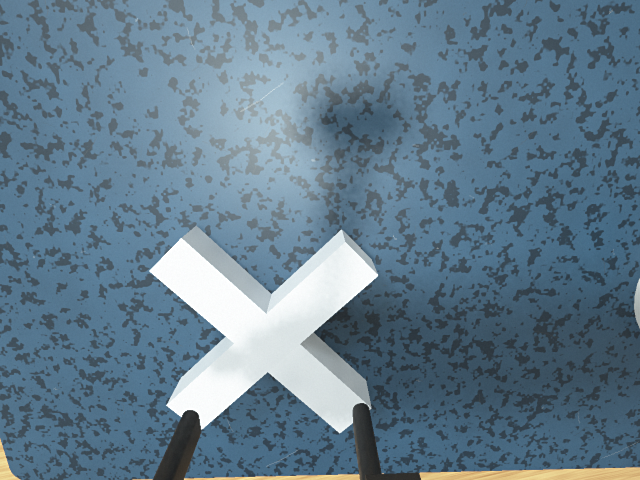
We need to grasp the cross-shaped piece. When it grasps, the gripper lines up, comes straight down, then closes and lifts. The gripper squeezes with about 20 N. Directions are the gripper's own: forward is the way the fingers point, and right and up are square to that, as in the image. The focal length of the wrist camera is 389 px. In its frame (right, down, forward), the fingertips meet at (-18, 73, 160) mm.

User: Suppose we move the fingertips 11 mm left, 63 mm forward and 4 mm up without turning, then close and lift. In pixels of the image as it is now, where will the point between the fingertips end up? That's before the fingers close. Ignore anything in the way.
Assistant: (266, 332)

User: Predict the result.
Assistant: It's held firmly, and lifts cleanly.

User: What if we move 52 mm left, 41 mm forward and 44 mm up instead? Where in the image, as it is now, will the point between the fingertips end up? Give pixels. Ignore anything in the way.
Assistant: (171, 284)

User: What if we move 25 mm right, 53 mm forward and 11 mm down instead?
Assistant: (332, 361)

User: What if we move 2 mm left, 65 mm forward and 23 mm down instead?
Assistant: (285, 369)

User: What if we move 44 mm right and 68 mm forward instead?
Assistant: (363, 330)

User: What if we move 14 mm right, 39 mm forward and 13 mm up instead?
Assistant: (310, 338)

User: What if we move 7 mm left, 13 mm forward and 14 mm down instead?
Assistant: (265, 423)

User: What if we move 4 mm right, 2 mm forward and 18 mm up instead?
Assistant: (283, 376)
